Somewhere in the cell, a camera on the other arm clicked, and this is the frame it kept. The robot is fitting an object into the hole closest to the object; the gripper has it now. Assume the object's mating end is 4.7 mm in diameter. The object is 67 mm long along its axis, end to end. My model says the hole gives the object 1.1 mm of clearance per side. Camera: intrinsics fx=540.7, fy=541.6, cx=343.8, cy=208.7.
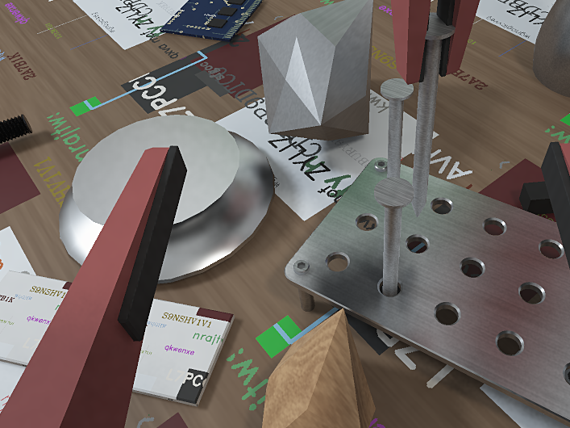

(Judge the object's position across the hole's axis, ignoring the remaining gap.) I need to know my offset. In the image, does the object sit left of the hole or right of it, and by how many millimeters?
Left of it, 0.9 mm
